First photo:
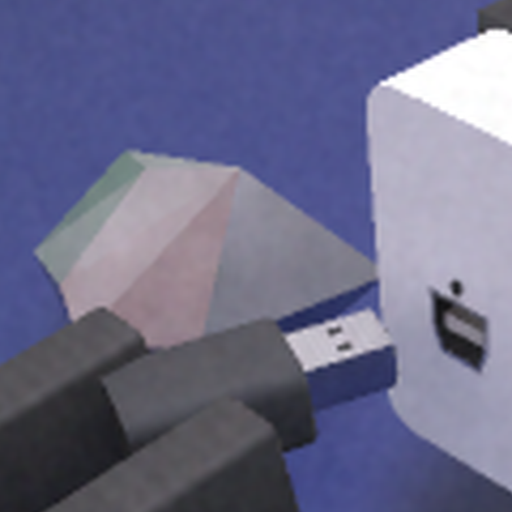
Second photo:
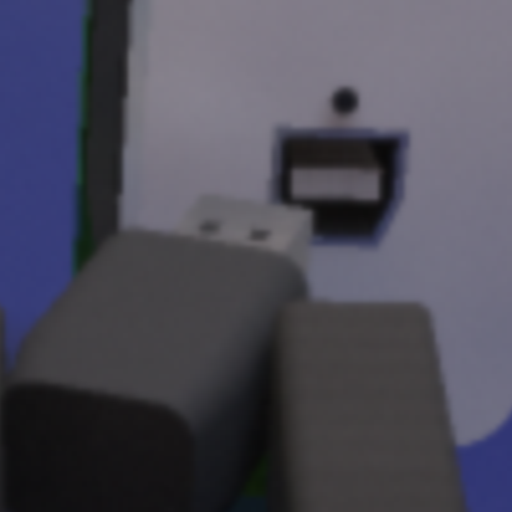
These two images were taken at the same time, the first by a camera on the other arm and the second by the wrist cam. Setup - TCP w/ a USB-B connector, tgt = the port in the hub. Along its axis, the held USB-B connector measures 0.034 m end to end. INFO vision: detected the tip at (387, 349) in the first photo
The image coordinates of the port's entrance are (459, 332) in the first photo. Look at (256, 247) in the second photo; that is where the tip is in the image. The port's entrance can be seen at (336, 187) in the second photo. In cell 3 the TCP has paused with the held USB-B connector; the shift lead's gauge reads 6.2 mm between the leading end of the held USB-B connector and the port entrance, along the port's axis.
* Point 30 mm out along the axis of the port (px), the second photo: (401, 359)
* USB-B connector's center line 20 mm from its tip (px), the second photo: (166, 369)
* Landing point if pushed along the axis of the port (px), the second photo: (247, 215)
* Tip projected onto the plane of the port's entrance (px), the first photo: (423, 327)
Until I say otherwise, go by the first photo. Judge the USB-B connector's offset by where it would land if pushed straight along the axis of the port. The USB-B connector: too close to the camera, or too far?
Too far
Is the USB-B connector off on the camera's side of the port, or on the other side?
the other side
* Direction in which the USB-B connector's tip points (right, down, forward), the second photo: [0.31, -0.39, 0.87]
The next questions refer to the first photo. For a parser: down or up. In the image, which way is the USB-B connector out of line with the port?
up
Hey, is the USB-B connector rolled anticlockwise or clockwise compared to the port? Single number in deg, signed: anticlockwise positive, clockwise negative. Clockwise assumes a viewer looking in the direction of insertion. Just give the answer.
1
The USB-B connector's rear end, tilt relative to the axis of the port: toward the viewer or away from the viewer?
Away
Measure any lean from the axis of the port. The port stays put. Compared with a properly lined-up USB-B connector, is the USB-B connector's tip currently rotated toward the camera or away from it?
The tip is rotated 18° toward the camera.
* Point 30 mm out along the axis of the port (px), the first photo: (271, 448)
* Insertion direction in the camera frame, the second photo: [-0.08, -0.38, 0.92]
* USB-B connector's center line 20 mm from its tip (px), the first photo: (231, 398)
